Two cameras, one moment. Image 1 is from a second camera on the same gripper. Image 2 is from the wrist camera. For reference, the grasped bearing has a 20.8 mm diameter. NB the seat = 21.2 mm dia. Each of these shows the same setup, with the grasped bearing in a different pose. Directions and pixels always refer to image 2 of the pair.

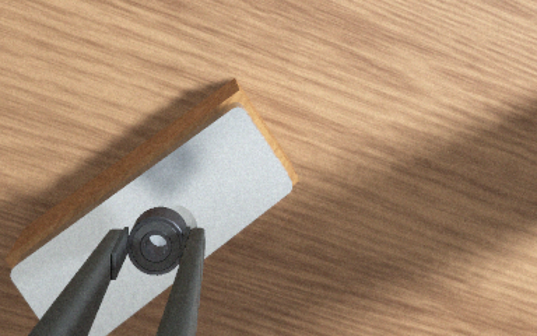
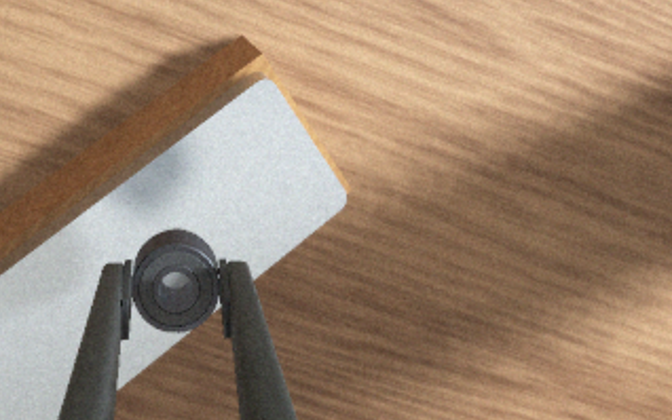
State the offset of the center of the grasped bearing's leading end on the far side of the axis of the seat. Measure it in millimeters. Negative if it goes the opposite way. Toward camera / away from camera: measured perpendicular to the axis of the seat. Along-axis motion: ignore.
-13
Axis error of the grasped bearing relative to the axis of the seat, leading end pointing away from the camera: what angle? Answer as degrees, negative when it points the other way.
0
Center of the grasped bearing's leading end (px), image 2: (175,272)
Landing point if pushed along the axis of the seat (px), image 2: (159,219)

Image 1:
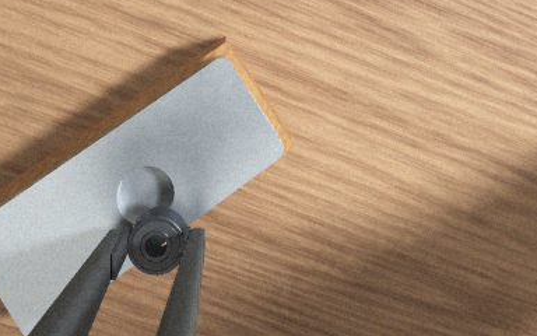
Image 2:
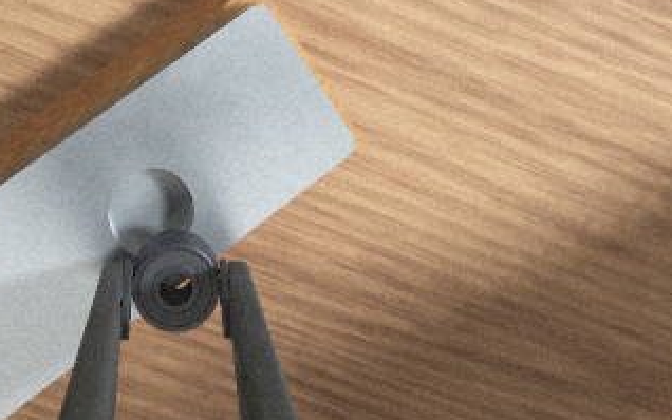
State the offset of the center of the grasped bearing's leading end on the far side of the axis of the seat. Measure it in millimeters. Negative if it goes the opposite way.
14
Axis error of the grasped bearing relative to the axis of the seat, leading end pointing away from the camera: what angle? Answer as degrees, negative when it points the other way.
-4
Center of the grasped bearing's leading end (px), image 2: (175,272)
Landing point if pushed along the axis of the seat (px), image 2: (175,269)

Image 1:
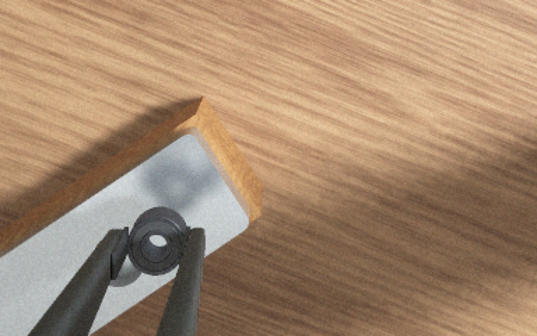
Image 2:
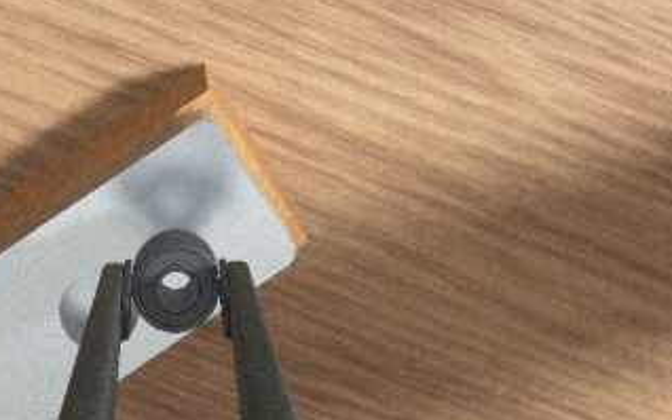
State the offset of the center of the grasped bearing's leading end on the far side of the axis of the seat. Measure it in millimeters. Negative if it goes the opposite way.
-20
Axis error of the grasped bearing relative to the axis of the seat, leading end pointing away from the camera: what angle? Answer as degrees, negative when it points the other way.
0
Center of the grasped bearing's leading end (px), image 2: (175,272)
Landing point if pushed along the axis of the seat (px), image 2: (174,236)
